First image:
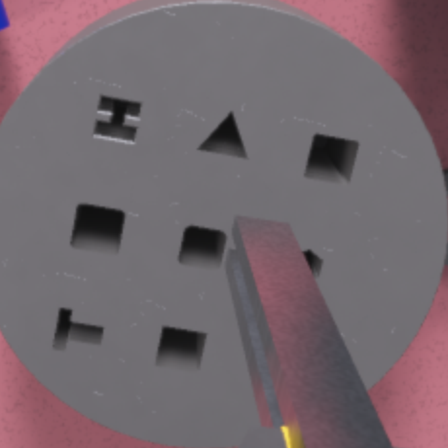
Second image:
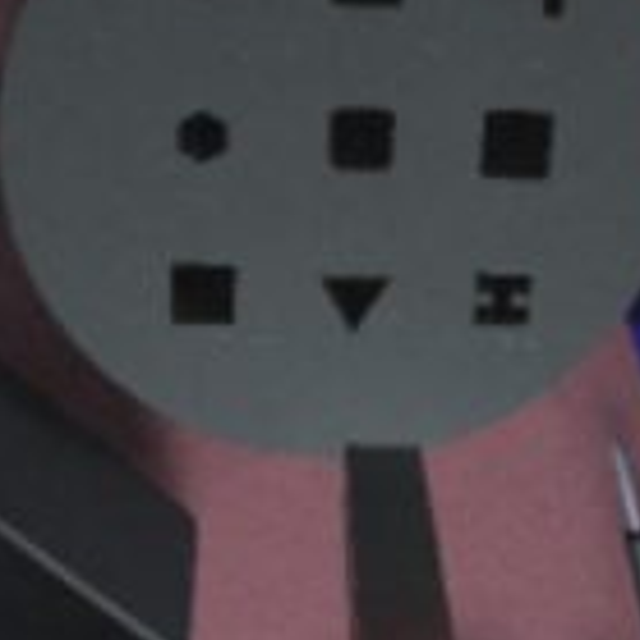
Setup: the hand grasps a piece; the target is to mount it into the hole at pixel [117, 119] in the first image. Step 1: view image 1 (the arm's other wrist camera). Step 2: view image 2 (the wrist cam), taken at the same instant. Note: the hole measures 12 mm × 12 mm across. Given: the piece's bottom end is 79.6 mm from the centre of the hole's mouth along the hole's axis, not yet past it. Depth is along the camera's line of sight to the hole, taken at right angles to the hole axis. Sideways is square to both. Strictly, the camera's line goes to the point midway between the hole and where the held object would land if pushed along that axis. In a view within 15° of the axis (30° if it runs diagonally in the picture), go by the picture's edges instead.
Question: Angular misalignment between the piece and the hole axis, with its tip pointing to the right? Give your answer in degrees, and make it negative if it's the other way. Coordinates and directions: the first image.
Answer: -2
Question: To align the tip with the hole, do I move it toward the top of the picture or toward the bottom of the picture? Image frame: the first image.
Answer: Up
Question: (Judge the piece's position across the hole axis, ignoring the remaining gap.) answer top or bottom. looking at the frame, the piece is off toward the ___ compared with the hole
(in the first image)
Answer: bottom
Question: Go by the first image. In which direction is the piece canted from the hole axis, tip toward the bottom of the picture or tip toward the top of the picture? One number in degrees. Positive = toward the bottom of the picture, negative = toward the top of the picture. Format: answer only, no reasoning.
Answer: 0
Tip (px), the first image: [256, 244]
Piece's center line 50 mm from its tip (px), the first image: [297, 364]
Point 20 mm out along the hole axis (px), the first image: [113, 136]
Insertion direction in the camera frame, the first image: [-0.02, -0.25, 0.97]
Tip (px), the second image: [380, 476]
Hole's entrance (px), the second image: [502, 299]
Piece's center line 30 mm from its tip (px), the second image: [393, 590]
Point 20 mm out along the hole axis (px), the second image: [521, 336]
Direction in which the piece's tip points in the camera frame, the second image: [0.04, -0.45, 0.89]
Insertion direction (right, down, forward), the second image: [0.00, -0.45, 0.89]
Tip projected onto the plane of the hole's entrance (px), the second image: [343, 289]
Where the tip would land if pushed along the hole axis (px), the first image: [232, 146]
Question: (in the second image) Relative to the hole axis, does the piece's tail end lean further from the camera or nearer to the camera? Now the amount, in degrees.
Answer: Nearer, 1°
